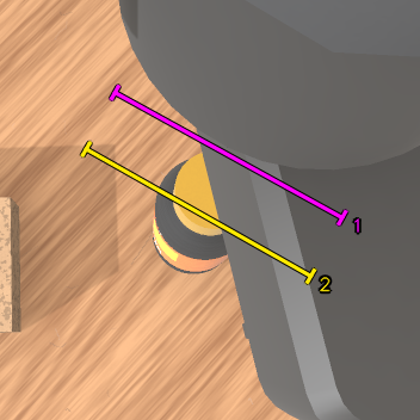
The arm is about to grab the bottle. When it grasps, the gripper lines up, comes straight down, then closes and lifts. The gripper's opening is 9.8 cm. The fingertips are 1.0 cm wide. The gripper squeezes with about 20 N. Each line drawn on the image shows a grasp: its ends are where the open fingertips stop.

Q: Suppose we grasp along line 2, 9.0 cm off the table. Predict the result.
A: It's held firmly, and lifts cleanly.
